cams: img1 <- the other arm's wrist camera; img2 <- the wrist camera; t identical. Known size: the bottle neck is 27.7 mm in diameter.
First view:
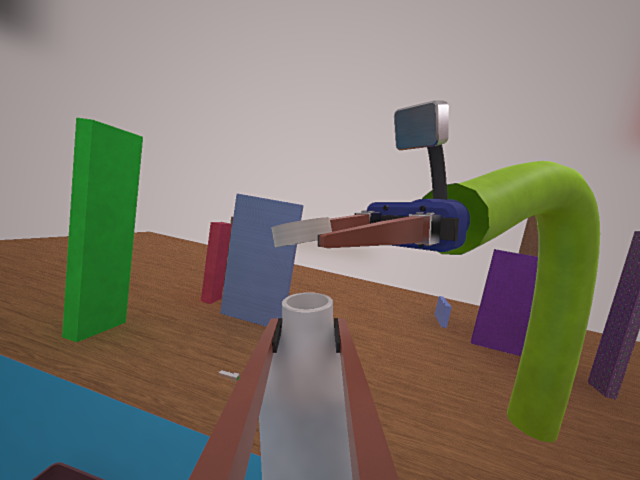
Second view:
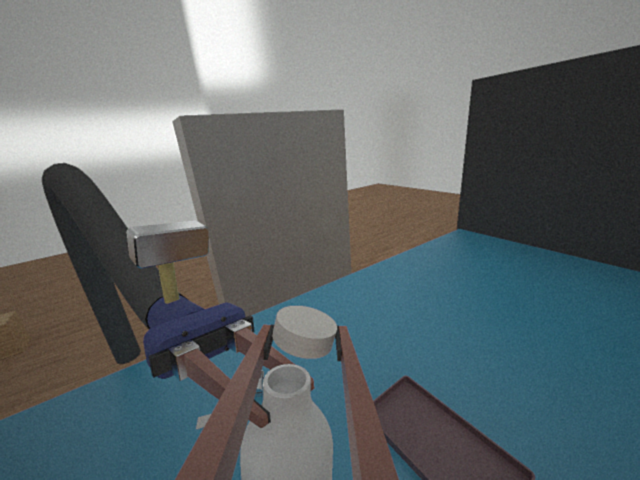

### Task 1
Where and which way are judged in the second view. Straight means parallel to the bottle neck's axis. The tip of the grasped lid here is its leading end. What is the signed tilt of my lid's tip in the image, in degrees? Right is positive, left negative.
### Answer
-12°
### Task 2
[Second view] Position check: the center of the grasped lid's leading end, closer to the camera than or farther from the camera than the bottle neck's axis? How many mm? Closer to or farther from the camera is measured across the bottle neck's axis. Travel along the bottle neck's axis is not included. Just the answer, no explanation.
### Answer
Closer, 7 mm
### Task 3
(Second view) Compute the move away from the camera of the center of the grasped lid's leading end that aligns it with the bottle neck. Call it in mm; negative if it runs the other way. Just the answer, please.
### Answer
7
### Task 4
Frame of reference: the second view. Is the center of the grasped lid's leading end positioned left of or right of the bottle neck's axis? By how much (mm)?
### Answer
Right, 9 mm
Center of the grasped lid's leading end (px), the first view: [304, 242]
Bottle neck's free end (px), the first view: [307, 300]
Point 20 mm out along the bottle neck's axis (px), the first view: [306, 264]
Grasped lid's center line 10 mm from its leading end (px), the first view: [301, 224]
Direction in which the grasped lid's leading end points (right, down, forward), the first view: [0.17, 0.98, 0.01]
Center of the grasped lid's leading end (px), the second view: [302, 339]
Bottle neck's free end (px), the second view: [287, 379]
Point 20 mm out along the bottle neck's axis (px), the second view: [286, 348]
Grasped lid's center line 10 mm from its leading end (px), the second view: [306, 322]
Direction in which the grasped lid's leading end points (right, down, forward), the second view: [-0.23, 0.95, 0.19]
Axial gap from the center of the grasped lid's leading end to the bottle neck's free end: 30 mm
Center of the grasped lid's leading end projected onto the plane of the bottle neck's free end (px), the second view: [302, 387]
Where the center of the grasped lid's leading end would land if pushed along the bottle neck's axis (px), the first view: [305, 293]
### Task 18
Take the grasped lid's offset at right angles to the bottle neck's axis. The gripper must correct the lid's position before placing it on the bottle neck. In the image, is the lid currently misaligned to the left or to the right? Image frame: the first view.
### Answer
To the left
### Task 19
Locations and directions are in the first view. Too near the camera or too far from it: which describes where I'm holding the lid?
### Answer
Too far from it.
